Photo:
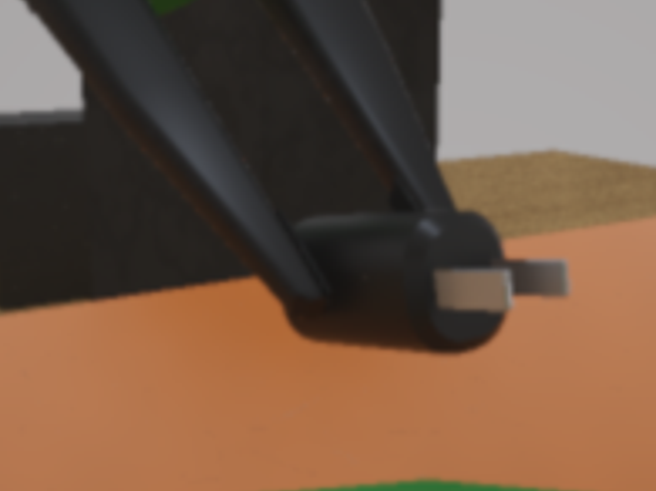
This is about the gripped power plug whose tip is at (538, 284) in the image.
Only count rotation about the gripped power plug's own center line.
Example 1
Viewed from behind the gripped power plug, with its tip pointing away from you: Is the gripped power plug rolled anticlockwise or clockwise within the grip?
Anticlockwise
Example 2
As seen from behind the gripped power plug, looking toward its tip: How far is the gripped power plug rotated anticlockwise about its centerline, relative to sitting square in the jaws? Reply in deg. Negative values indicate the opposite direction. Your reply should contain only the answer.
6
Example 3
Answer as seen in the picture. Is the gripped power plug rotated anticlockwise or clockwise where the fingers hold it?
Clockwise
